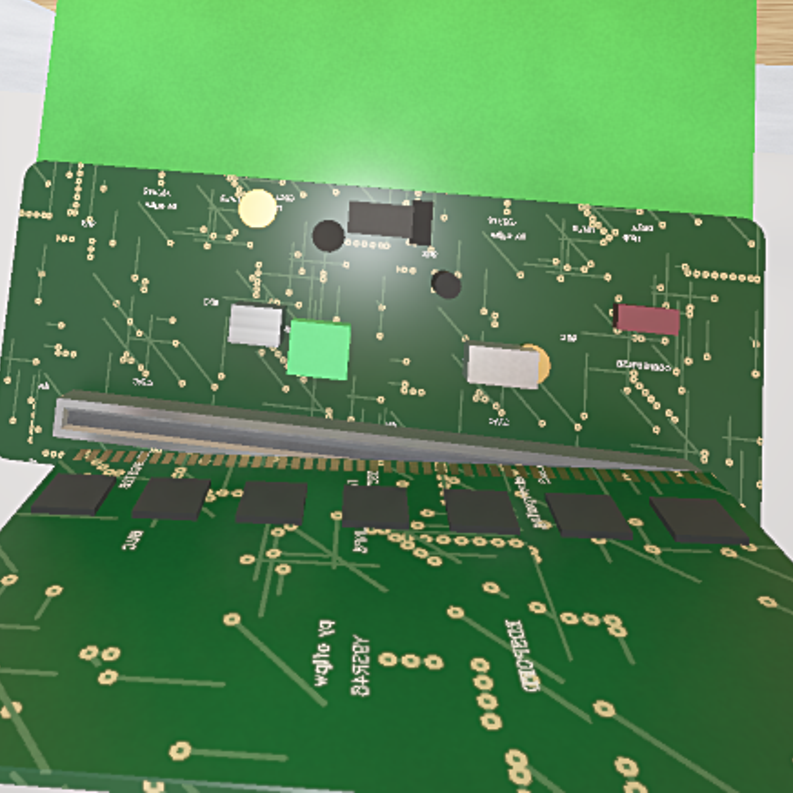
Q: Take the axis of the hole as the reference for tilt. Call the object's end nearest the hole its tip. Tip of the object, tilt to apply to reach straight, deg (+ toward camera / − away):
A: -10.3°
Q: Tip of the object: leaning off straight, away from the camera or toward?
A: Toward
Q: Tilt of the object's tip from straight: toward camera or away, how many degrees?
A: Toward, 10.3°
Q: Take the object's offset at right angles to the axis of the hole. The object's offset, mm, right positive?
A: 2 mm
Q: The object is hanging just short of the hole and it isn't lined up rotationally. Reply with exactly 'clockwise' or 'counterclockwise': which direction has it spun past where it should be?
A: counterclockwise
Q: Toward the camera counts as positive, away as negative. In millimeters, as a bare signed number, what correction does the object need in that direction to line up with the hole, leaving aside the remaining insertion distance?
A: 1
